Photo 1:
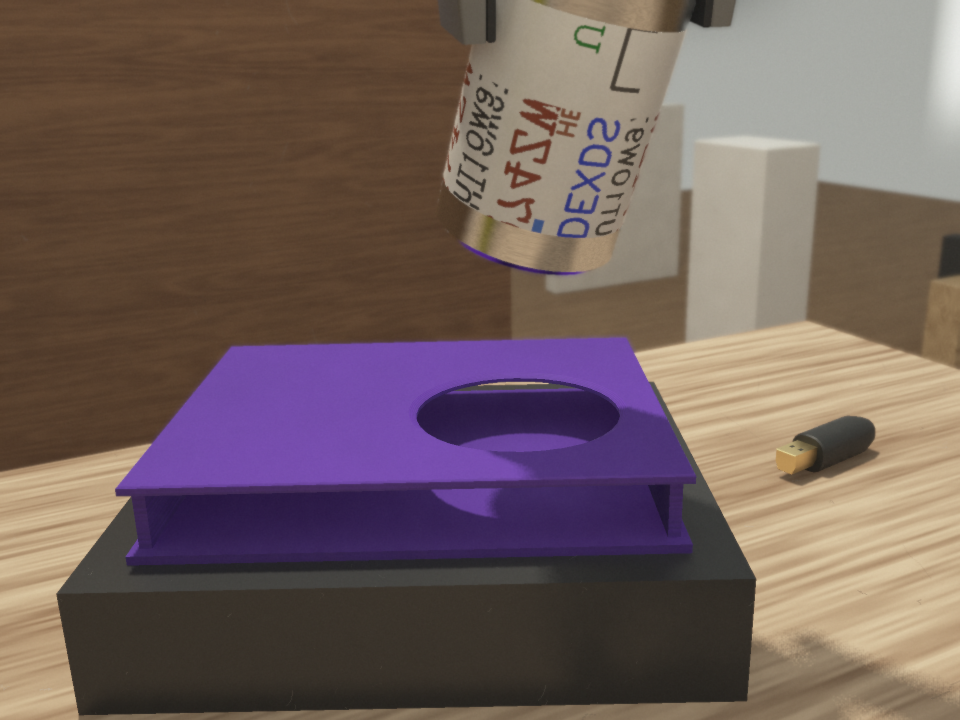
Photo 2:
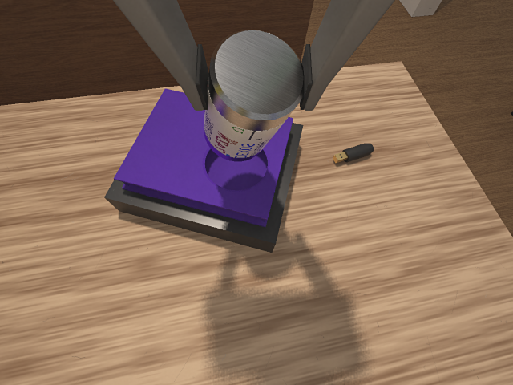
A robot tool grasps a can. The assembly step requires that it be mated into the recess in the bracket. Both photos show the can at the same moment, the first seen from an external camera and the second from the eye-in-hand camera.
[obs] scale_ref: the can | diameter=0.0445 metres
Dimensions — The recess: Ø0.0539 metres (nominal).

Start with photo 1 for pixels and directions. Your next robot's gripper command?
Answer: Swing the can's top 15 degrees left and 12 degrees to the far side, pivoting on its leading end. Move the can 4.6 mm to the far side. Then guide it straight in.
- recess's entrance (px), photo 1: (517, 407)
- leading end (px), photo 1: (523, 235)
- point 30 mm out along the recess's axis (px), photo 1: (516, 298)
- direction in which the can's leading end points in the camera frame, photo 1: [-0.22, 0.84, 0.50]
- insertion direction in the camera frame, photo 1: [0.02, 0.95, 0.31]
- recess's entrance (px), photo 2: (236, 161)
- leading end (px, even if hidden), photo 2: (235, 131)
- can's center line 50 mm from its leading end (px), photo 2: (250, 94)
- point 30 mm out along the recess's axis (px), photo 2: (235, 140)
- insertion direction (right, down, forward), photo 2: [-0.04, 0.44, 0.89]
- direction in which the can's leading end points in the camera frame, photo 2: [-0.22, 0.17, 0.96]
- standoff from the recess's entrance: 47.0 mm
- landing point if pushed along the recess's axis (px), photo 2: (236, 166)
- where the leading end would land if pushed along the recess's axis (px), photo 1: (525, 414)
